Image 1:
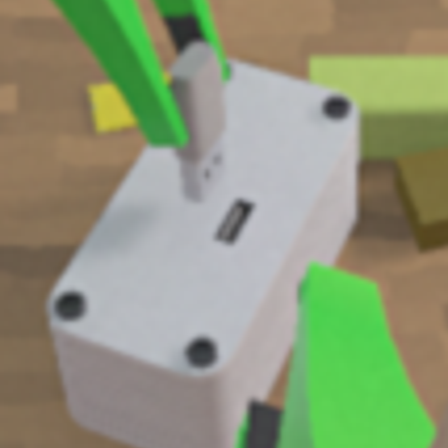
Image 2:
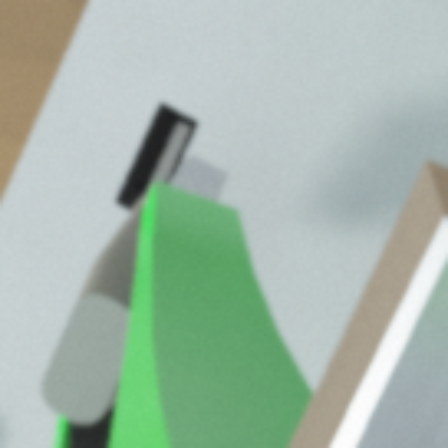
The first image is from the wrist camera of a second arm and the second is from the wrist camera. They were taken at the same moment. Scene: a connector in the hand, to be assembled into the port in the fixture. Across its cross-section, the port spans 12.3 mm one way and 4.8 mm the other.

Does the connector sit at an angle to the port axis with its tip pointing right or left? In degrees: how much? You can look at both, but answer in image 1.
Right, 1 deg
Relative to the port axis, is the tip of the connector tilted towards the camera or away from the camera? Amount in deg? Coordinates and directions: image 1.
Towards, 10 deg
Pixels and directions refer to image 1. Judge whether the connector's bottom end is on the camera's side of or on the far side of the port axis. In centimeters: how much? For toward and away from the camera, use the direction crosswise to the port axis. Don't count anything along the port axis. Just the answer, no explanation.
Far side, 0.33 cm
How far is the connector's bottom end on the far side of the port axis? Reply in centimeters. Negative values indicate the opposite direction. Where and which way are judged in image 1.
0.33
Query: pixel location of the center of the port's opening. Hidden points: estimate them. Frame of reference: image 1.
(234, 221)
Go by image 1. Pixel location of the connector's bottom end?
(204, 185)
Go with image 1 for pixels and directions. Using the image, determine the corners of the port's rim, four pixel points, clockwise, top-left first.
(236, 197), (256, 204), (233, 245), (212, 238)
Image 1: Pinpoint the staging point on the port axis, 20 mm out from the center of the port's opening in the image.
(230, 159)
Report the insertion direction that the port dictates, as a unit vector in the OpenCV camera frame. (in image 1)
[0.01, 0.68, 0.73]
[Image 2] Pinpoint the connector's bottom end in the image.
(187, 212)
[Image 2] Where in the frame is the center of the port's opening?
(156, 162)
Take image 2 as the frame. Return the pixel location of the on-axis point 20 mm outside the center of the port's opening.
(92, 203)
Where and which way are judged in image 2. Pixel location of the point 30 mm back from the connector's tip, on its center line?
(96, 347)
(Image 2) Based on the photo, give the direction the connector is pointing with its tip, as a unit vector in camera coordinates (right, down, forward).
[0.28, -0.28, 0.92]
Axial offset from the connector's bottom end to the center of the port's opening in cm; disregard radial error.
0.87 cm
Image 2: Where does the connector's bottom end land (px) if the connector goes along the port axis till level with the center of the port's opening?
(211, 194)
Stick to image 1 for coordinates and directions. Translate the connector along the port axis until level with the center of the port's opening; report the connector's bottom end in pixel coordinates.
(207, 211)
